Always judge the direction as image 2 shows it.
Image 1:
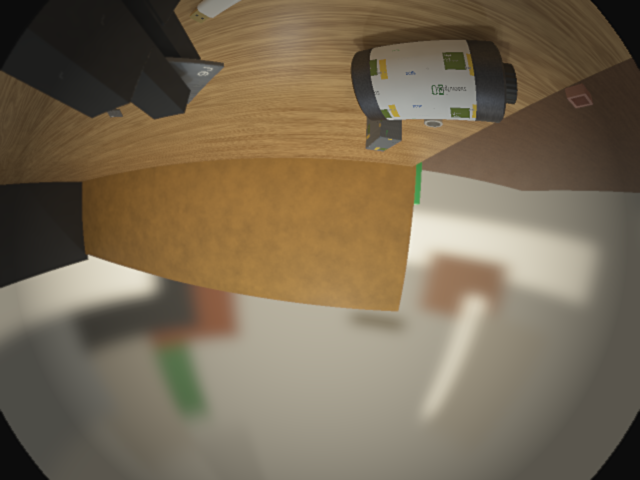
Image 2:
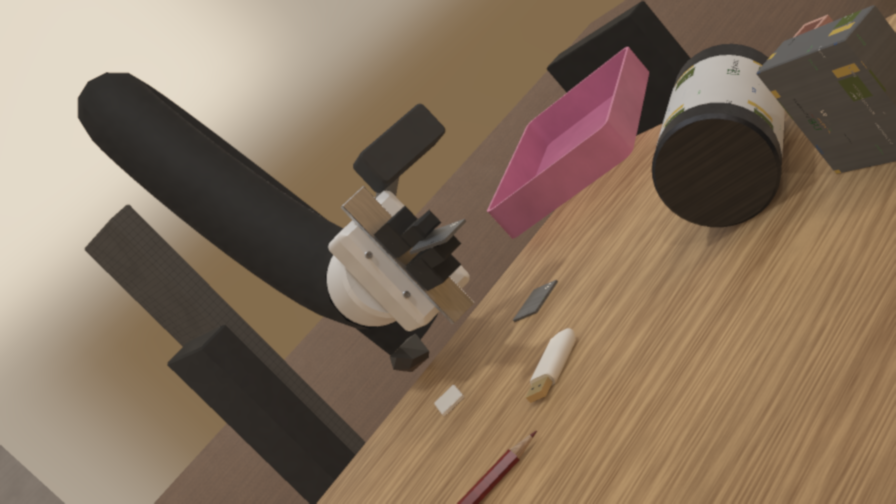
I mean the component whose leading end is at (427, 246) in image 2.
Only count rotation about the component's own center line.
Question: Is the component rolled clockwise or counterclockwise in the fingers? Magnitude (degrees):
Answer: Clockwise, 19°

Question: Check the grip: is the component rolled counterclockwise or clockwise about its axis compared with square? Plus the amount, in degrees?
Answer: Clockwise, 19°
